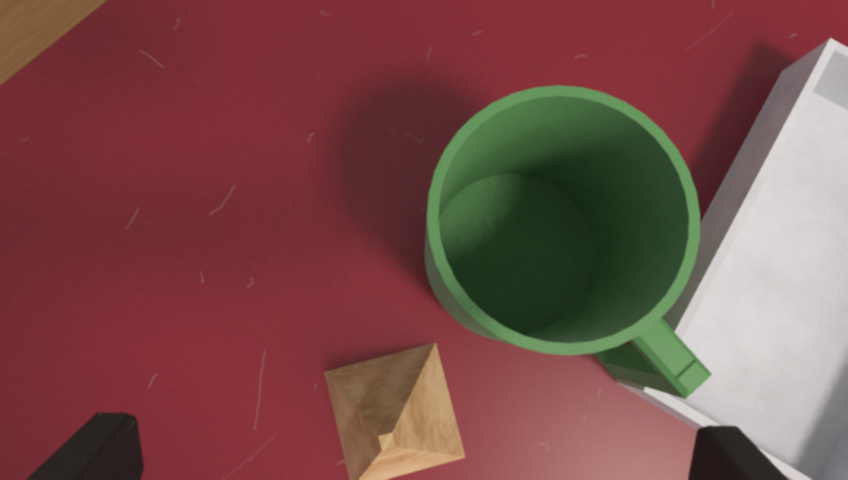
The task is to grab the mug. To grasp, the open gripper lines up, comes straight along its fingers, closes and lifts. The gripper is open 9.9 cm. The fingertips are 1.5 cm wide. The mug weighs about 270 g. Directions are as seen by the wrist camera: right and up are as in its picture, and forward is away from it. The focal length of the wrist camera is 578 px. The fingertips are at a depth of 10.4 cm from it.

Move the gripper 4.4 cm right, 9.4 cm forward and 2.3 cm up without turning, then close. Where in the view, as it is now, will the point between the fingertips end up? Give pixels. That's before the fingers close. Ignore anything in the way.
[547, 282]

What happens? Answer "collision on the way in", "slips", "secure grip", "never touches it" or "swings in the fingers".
secure grip
